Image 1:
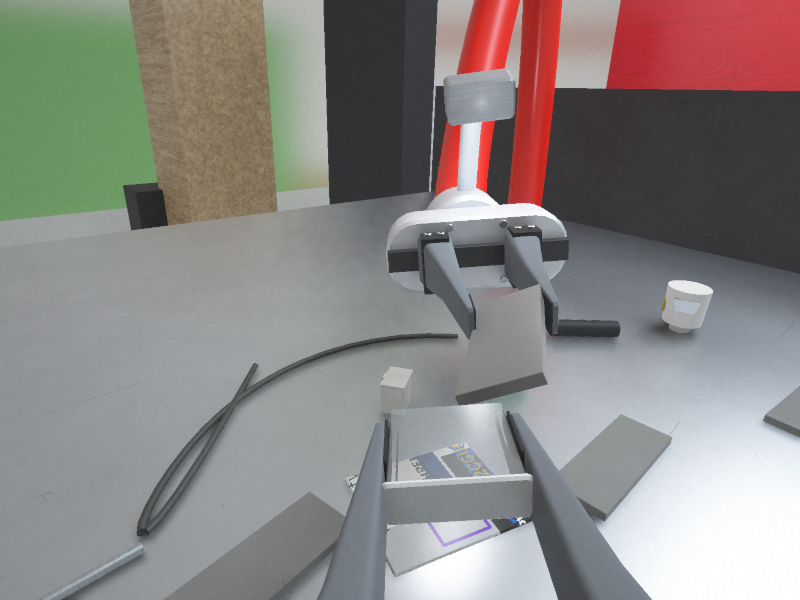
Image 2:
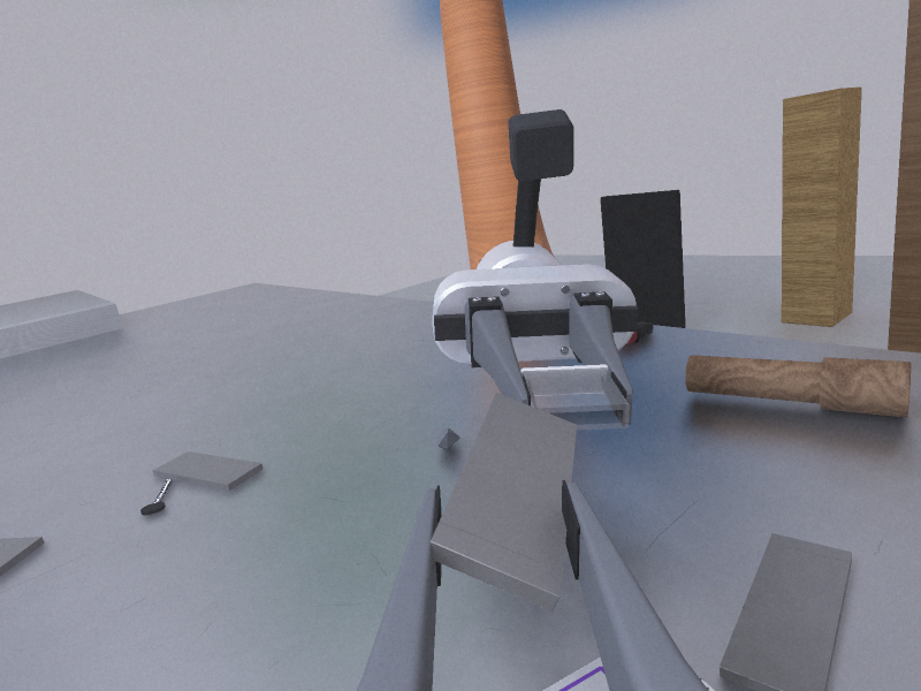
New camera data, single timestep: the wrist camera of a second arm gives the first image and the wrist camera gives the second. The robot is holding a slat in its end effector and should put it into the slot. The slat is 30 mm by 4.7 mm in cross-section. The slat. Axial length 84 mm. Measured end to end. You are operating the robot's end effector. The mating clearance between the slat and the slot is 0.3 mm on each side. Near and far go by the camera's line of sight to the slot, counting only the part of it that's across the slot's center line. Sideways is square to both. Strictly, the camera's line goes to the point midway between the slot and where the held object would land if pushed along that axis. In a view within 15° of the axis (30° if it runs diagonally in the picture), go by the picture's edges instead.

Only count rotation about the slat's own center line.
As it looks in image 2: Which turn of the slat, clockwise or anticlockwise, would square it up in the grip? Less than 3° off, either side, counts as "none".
anticlockwise
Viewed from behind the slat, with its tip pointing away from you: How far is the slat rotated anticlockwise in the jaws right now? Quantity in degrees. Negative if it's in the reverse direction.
-21
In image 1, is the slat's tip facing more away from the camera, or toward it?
toward
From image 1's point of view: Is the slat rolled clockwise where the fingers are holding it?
no
